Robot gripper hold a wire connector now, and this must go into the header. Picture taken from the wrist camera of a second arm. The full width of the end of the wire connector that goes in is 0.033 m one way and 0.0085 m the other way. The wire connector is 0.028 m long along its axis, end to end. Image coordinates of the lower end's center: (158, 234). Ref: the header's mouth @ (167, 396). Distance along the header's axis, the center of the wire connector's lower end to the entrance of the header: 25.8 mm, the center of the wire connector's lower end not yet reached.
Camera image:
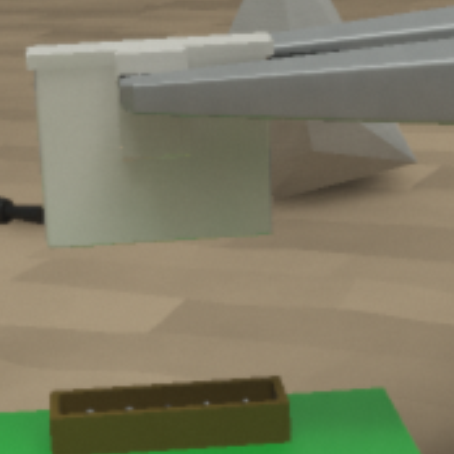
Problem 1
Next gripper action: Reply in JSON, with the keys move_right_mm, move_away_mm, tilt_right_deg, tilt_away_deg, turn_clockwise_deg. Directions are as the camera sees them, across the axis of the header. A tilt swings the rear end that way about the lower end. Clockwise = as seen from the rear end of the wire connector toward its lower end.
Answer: {"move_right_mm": 0.0, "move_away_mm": 0.0, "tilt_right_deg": 0, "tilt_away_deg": 0, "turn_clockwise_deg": 0}
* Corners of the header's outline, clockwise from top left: (59, 393), (271, 379), (279, 400), (58, 414)
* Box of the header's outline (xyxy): [58, 379, 279, 414]
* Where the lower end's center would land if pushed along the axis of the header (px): (167, 396)
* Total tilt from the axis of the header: 0°
